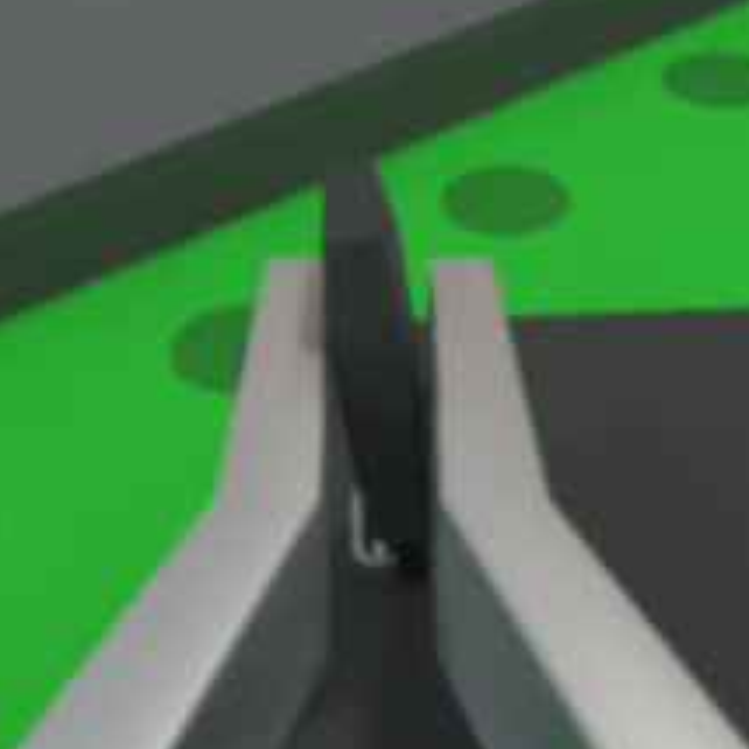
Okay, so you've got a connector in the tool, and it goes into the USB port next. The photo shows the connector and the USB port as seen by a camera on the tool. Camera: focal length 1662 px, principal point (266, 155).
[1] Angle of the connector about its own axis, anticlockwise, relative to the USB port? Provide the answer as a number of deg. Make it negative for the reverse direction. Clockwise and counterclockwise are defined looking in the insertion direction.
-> -1

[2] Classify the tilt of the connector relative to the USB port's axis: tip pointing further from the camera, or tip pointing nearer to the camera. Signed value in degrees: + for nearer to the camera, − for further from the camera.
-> 0

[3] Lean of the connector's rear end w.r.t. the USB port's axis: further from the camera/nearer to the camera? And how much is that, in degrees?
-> 0°

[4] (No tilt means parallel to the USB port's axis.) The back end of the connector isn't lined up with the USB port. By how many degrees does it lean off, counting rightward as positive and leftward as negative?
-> -6°

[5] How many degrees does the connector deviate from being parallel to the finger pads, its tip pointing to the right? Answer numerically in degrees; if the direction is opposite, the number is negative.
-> +8

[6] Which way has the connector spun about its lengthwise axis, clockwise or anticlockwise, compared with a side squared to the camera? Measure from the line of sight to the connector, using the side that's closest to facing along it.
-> Clockwise

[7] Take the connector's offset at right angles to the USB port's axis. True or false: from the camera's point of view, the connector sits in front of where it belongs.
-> True

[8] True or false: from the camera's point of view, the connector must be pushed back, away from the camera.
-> True

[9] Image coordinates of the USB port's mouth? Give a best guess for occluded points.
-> (377, 521)

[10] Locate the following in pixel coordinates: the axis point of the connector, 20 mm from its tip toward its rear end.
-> (377, 353)

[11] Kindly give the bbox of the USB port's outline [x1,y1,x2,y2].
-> [360, 485, 395, 559]

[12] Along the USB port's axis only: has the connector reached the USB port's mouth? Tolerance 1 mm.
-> Yes

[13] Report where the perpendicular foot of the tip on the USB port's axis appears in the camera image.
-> (377, 519)

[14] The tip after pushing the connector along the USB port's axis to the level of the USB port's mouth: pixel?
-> (412, 549)

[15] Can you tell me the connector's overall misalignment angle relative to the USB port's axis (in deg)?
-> 6
